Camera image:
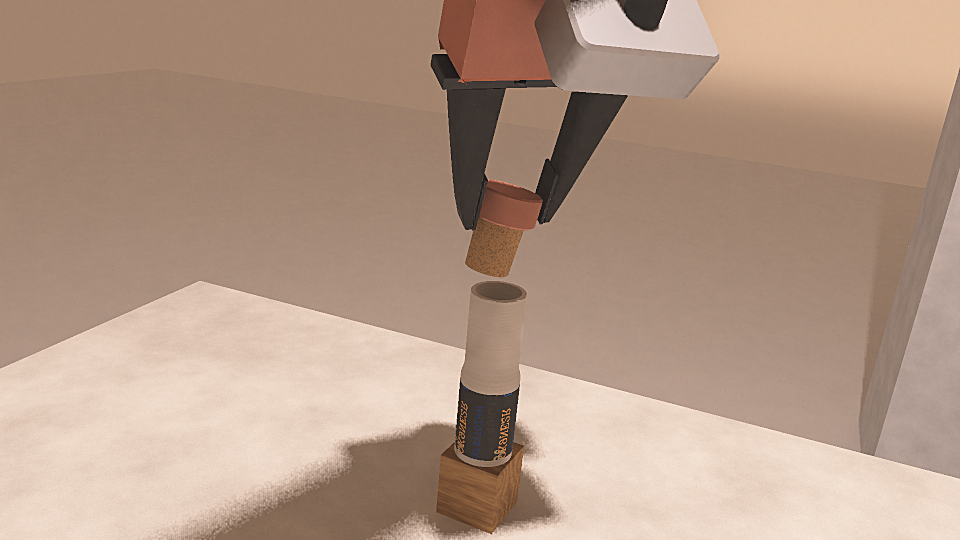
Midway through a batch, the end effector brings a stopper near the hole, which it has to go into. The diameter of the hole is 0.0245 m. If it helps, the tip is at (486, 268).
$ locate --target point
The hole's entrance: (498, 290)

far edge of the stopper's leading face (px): (487, 262)
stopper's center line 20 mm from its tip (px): (497, 231)
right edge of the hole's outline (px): (522, 293)
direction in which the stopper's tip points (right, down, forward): [-0.28, 0.92, 0.28]
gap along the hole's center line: 15.3 mm
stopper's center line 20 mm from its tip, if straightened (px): (490, 230)
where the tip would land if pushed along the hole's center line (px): (484, 296)

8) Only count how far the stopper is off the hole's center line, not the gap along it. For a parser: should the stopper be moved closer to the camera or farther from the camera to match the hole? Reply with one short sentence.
It should be moved farther from the camera.

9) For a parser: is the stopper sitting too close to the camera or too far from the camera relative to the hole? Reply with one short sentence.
It is too close to the camera.

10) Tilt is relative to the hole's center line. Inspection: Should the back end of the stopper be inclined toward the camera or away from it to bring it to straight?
The back end should be inclined 4° toward the camera.
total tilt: 12°
